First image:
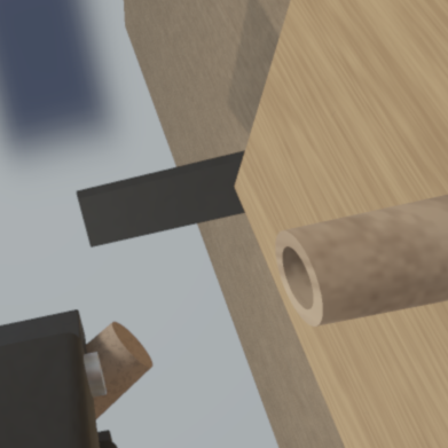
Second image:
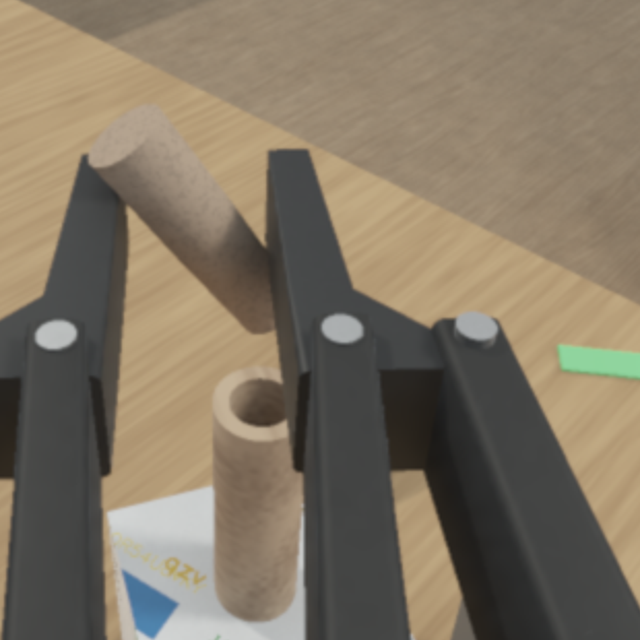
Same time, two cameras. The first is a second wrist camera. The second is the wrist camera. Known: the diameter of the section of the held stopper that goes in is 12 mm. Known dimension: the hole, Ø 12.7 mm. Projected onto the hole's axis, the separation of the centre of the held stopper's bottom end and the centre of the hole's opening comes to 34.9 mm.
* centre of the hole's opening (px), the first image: [297, 277]
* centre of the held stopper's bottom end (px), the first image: [132, 343]
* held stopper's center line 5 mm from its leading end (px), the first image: [113, 360]
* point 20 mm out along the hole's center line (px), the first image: [195, 298]
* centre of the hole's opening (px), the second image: [261, 402]
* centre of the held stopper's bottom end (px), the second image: [270, 308]
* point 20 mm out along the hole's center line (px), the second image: [263, 326]
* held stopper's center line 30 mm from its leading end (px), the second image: [164, 182]
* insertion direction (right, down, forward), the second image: [0.02, 0.81, 0.58]
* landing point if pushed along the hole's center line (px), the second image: [264, 449]
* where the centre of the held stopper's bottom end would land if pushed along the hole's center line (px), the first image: [327, 304]
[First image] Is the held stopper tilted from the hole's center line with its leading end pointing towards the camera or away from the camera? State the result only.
towards
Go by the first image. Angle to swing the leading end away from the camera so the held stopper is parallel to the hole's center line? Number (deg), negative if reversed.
+18
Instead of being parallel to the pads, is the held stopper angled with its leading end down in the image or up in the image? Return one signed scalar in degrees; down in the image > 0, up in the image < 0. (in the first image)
-33
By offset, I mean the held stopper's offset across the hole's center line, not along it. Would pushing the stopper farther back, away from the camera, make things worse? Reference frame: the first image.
No
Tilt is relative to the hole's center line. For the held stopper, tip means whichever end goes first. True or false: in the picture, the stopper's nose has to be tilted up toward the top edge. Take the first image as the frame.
False
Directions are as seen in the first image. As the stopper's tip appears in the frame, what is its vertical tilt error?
Tip tilted up
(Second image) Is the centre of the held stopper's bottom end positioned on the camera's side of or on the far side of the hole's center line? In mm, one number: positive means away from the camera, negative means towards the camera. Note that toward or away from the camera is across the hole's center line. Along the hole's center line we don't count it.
-11.6
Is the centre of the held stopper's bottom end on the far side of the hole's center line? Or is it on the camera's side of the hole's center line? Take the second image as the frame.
camera's side
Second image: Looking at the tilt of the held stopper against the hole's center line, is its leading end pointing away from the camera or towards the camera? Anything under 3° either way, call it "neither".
away
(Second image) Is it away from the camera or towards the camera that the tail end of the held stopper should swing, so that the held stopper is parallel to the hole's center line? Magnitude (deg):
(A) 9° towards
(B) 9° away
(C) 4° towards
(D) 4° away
D
